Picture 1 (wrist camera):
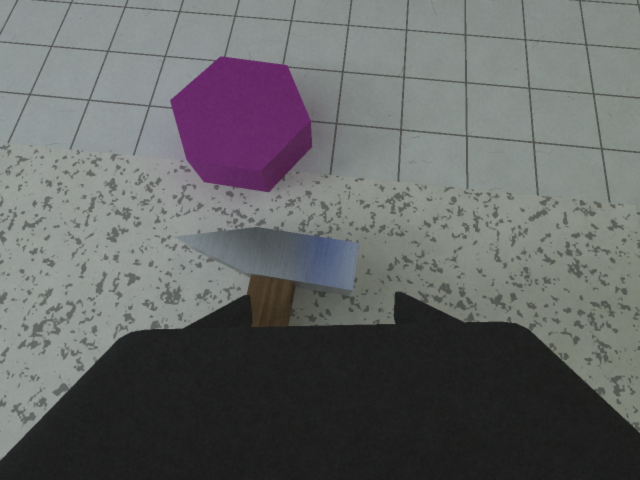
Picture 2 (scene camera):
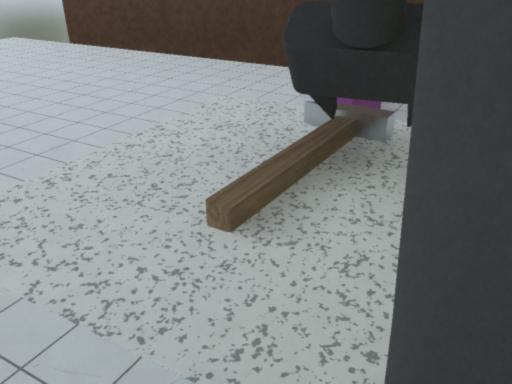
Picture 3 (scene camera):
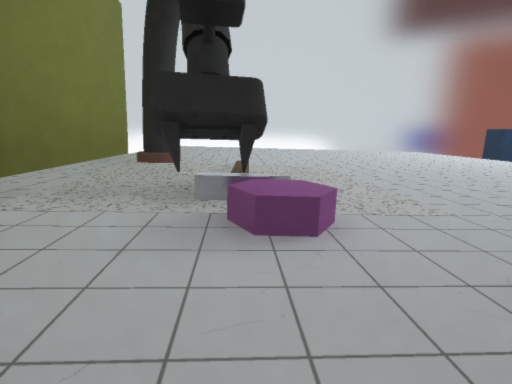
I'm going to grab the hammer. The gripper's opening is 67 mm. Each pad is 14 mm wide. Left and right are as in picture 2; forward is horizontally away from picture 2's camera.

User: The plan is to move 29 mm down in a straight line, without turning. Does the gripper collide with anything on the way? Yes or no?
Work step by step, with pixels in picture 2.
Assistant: Path of the gripper's tip: (370, 117) to (367, 146)
Height above the table: 25 mm to -4 mm
After 4 mm, a finger hits the hammer at (333, 123).
Answer: Yes
